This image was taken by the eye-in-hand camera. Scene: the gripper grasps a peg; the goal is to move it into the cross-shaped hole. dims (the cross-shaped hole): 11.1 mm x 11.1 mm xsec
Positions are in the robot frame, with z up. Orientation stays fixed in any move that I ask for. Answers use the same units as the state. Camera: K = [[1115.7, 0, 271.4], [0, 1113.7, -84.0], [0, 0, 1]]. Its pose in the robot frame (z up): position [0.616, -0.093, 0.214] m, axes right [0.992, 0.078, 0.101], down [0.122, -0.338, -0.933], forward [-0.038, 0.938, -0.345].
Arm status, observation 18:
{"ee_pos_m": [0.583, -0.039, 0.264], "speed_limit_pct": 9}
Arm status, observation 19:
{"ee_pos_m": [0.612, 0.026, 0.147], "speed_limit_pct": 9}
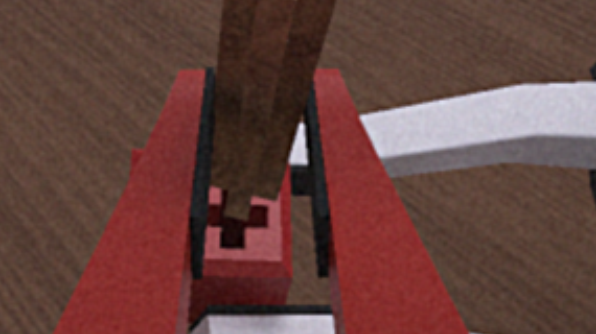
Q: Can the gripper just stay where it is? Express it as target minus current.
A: [0.000, 0.000, 0.000]
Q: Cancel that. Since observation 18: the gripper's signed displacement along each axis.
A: [0.029, 0.065, -0.117]
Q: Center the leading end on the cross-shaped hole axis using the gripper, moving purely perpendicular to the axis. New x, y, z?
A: [0.611, 0.030, 0.149]
